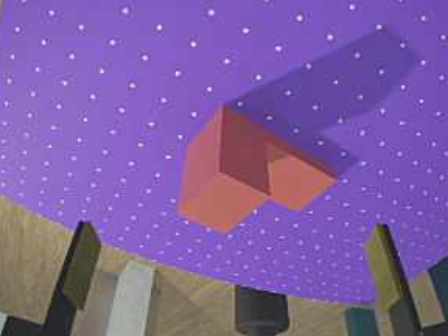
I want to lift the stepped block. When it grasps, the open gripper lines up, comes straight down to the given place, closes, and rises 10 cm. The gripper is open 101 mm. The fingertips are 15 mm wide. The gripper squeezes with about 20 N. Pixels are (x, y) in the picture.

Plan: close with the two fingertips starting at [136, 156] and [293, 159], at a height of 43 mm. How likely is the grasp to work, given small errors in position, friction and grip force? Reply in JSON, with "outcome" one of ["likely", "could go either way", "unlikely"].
{"outcome": "could go either way"}
